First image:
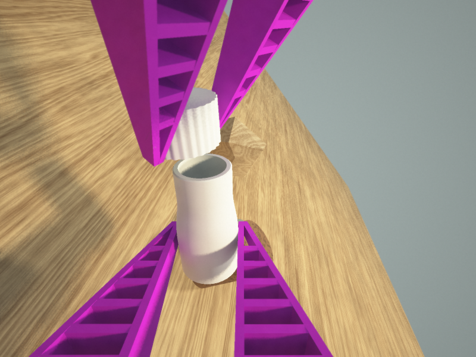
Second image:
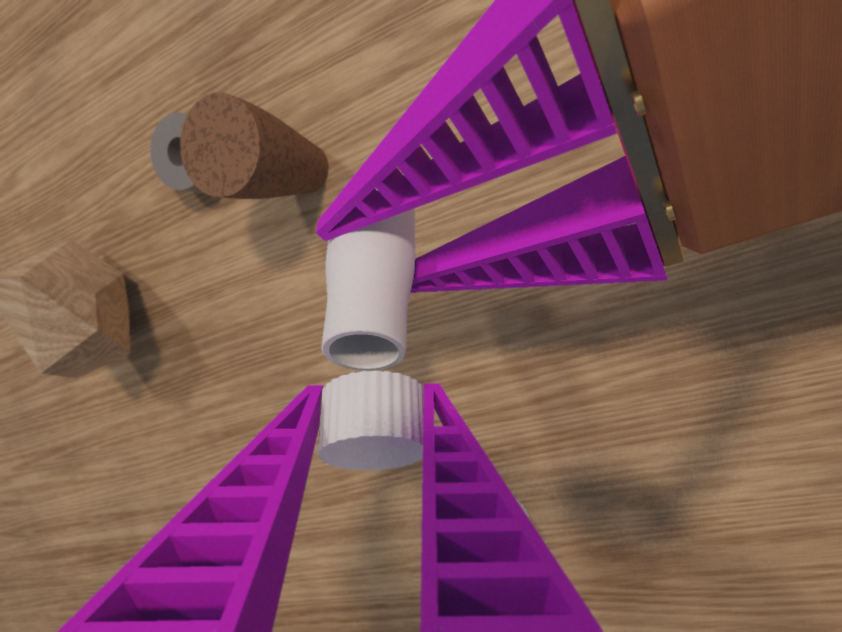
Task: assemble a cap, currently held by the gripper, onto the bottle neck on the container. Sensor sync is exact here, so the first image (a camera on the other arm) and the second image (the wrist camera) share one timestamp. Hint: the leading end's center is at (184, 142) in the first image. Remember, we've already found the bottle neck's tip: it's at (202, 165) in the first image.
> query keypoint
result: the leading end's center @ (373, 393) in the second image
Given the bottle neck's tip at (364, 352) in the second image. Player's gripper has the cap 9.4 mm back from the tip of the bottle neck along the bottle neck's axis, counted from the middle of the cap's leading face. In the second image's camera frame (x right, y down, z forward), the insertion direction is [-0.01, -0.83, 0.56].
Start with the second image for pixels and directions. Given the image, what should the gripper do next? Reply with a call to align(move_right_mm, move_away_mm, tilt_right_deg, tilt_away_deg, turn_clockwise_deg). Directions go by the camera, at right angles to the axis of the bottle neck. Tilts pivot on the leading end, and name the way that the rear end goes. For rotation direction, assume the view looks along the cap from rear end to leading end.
align(-3.2, -5.3, -3, 0, 0)
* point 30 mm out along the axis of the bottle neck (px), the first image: (195, 84)
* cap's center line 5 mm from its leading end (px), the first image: (181, 129)
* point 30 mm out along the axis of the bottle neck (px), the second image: (355, 466)
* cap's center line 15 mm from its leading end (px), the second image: (373, 449)
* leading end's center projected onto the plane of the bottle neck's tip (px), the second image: (375, 362)
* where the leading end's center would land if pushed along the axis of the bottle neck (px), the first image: (186, 164)
